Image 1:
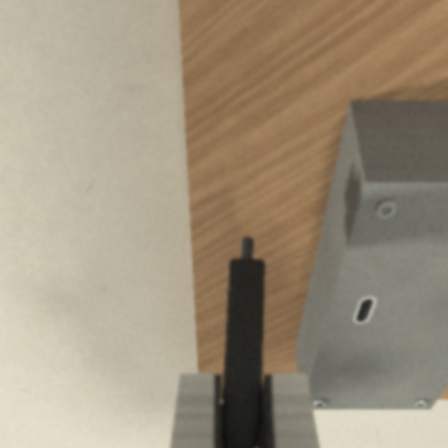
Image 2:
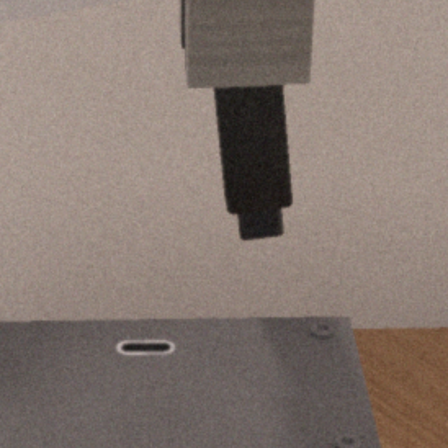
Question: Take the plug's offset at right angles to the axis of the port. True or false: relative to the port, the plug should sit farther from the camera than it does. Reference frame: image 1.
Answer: True
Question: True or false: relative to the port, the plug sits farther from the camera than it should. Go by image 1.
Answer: False
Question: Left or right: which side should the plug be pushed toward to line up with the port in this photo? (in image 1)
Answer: right
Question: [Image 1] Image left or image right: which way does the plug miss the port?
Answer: Image left
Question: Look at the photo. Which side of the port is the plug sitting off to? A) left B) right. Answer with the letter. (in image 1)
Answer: A
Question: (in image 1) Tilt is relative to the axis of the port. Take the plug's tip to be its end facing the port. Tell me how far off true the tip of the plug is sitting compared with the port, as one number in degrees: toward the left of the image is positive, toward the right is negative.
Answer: -5°
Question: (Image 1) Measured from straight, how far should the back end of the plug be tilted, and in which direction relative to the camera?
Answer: 7°, toward the camera
